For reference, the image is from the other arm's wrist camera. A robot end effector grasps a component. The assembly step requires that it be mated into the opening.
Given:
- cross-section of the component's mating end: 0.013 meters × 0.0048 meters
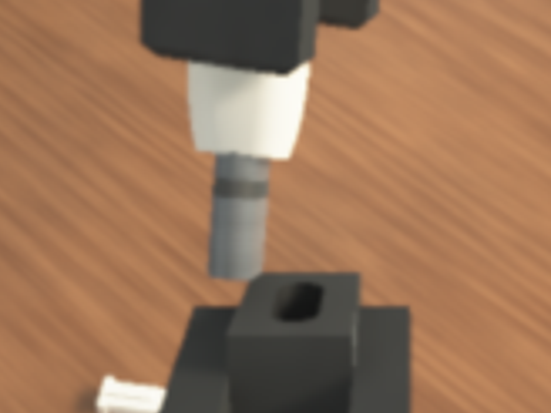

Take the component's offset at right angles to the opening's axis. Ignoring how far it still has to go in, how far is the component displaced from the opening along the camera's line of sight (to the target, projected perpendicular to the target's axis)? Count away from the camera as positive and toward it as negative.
+4.0 mm

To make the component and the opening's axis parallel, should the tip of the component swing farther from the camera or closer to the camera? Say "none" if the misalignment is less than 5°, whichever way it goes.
farther

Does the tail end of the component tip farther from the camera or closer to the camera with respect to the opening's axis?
farther

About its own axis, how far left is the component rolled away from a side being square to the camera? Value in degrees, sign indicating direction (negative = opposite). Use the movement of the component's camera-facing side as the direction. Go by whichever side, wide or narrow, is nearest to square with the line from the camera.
9

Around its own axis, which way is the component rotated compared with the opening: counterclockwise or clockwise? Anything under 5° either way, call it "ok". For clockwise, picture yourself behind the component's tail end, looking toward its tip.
ok

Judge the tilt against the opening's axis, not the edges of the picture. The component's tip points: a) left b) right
a
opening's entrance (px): (298, 301)
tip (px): (235, 274)
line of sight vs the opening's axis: 71°
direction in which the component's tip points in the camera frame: [-0.08, 0.99, 0.08]
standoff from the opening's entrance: 2.1 mm
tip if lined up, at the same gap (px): (297, 283)
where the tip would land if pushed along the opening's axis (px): (236, 292)
